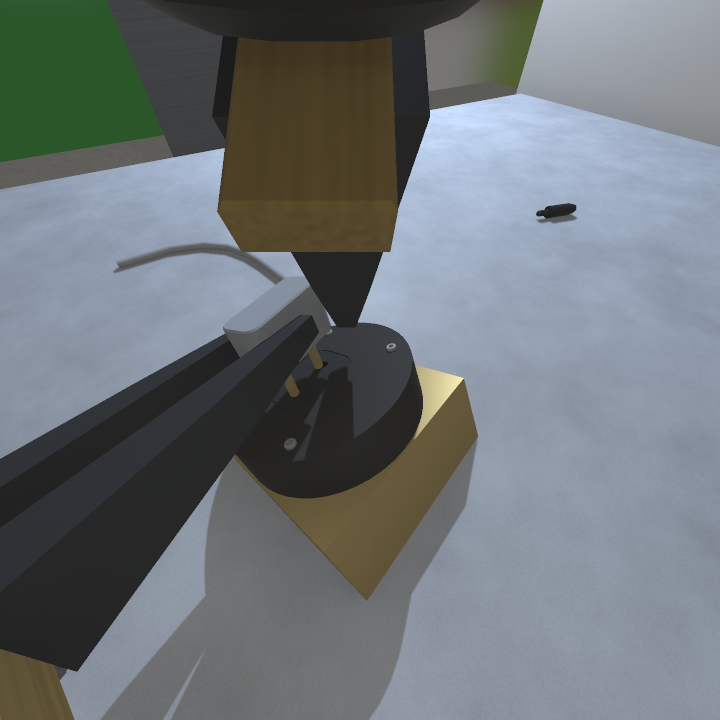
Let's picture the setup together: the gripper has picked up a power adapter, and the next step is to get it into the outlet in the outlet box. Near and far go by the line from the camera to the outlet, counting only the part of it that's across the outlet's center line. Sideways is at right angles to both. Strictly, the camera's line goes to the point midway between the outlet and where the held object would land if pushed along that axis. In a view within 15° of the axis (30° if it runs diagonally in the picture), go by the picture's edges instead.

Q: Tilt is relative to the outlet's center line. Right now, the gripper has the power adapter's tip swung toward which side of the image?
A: Left
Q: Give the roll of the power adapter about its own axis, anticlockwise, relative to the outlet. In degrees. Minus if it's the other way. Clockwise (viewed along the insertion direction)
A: 12
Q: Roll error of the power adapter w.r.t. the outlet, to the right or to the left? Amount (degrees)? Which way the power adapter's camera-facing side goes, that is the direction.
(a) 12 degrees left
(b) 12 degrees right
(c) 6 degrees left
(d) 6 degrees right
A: b
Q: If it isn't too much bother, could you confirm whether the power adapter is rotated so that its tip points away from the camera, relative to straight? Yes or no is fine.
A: Yes
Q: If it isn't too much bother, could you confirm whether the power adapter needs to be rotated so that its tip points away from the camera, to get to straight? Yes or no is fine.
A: No
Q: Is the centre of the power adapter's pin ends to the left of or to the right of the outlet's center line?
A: left
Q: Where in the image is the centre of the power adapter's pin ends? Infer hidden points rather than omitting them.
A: (307,379)
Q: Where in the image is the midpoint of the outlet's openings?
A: (308,377)
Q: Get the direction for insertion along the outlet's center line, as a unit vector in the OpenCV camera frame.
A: [0.32, 0.77, 0.56]
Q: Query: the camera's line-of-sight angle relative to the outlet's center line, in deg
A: 58 degrees
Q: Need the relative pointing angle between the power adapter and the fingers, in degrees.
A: 88 degrees
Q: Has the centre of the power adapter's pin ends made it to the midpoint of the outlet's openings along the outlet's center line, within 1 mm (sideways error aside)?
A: yes
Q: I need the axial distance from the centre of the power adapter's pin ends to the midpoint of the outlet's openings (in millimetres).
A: 0.4 mm
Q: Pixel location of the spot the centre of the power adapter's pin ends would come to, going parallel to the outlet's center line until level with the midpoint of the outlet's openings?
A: (307,380)
